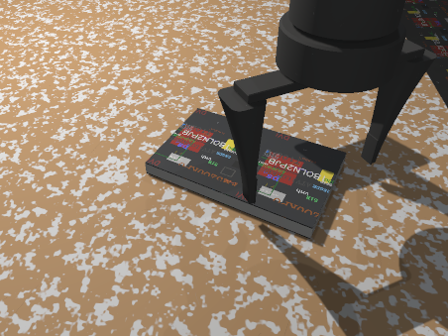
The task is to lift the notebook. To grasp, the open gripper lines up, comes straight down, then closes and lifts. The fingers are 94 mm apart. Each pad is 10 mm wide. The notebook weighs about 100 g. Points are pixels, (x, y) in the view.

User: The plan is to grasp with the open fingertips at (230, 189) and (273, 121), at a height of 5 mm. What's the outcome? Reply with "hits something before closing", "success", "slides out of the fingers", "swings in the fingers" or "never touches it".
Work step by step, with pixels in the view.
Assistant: Way in: a finger hits the notebook at (236, 185).
Answer: hits something before closing
